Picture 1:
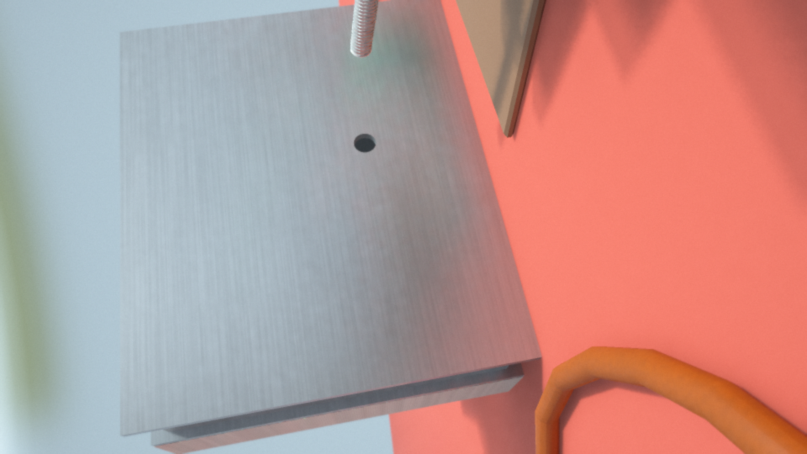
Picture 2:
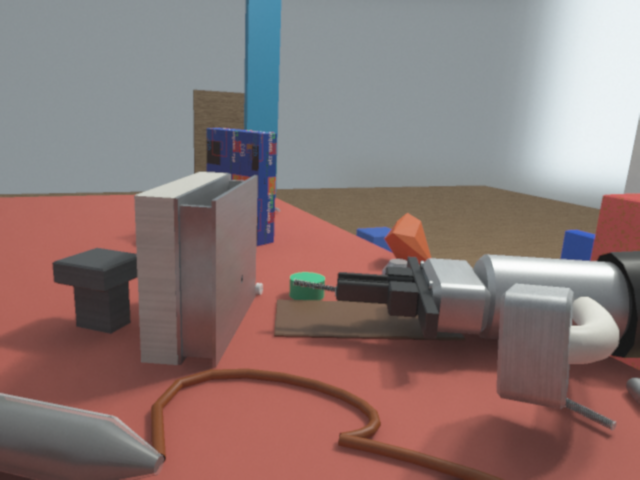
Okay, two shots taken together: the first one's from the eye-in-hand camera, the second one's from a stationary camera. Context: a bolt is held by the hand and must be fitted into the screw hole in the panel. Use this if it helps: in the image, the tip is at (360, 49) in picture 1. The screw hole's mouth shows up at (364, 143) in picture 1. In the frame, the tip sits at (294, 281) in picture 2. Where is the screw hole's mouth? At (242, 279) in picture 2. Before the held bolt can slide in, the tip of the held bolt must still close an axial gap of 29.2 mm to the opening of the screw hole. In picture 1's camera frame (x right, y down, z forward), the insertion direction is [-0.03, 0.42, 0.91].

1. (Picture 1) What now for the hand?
Tilt the bolt's tail end 6 deg left, pivoting on its tip. Shift the bolt 1 mm toward the camera. Then push it straight in.

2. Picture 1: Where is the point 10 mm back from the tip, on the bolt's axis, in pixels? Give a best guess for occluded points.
(365, 10)

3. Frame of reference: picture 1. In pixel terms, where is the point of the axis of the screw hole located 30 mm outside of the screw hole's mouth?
(361, 52)

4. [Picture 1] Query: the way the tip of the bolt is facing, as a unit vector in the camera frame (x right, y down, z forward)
[-0.14, 0.40, 0.90]

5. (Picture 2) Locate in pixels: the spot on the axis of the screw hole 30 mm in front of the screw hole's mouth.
(295, 282)

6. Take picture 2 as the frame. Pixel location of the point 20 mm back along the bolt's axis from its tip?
(329, 288)

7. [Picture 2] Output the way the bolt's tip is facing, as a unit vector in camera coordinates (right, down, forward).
[-0.98, -0.17, 0.05]

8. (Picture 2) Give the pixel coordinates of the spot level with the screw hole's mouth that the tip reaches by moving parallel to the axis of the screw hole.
(242, 278)

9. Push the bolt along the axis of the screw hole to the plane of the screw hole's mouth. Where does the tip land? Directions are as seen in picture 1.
(364, 137)
